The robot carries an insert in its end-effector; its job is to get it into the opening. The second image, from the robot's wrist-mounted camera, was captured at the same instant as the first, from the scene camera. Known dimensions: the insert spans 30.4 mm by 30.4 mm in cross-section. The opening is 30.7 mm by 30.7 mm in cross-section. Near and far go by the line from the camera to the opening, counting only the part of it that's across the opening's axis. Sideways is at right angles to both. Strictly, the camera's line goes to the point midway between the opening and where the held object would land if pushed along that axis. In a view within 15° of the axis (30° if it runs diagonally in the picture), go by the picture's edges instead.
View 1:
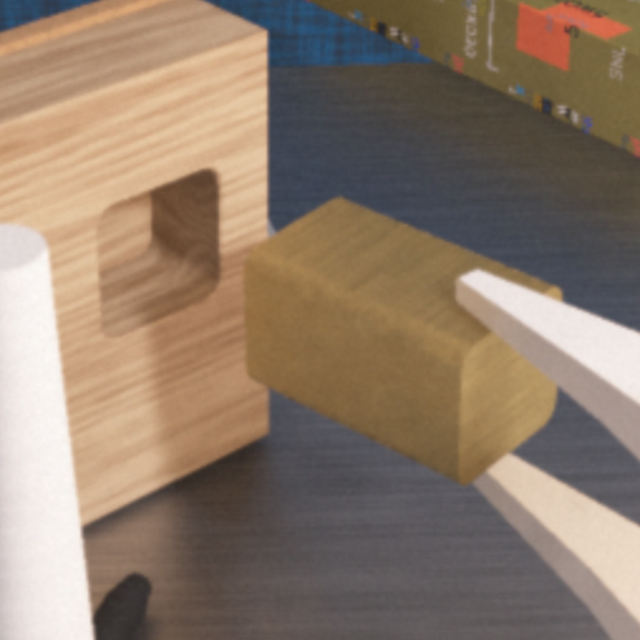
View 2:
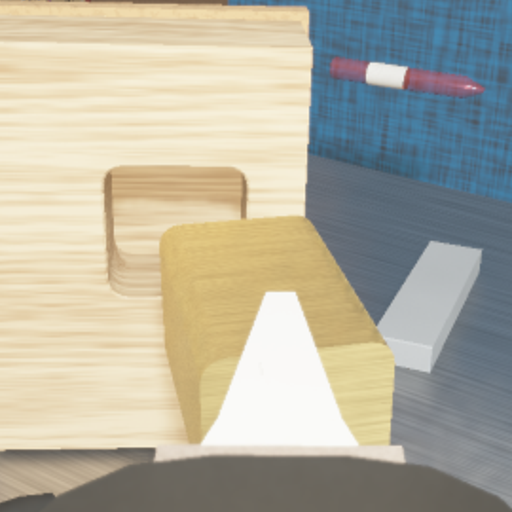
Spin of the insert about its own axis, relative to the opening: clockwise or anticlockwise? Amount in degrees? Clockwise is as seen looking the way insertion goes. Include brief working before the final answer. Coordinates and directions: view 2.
Across its tip, its midline runs from (162, 298) to (313, 283)
Matched to the opening, that would run from (161, 296) to (313, 285)
So it's rolled about 2° anticlockwise
Answer: 2 deg anticlockwise

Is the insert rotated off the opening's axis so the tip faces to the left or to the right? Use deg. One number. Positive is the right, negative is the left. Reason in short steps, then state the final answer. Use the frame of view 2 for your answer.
Tip at (238, 290)
10 mm back along its center line: (248, 314)
If it were straight, that would be at (241, 314)
The difference has a component of 7.4 px to the right
At about 5.27 px/mm, that's 7.4 / 5.27 = 1.4 mm
Its tail end leans asin(1.4 / 10) = 8° that way, so its tip points to the left
Answer: -8

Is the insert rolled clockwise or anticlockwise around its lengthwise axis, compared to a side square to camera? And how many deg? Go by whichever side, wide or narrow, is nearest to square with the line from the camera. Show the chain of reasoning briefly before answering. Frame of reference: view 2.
Across its tip, its midline runs from (162, 298) to (313, 283)
Square to the camera, that would run from (167, 320) to (309, 261)
So it's rolled about 19° clockwise
Answer: 19 deg clockwise

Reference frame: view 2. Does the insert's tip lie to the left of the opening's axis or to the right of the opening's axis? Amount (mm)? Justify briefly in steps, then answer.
Tip at (238, 290), opening at (176, 234)
Gap along the axis ≈ 26.9 mm
Pushed straight in, it lands at (233, 236)
Its miss has a component of 56.7 px to the right
Scale that way ≈ 4.56 px/mm
Offset = 56.7 / 4.56 = 12.4 mm
Answer: 12.4 mm right
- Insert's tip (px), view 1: (296, 288)
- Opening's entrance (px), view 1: (162, 254)
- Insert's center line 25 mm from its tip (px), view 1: (398, 334)
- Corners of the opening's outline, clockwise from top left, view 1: (97, 212), (219, 163), (222, 294), (103, 345)
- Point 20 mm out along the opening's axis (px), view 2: (175, 273)
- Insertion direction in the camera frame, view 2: [-0.08, -0.49, 0.87]
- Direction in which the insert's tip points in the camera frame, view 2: [-0.22, -0.49, 0.85]
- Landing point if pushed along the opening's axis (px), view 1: (210, 236)

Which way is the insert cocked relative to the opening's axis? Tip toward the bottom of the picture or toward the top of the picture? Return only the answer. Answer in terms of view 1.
Down

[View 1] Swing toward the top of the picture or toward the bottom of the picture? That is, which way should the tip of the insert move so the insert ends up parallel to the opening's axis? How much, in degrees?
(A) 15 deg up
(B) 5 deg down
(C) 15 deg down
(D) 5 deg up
D
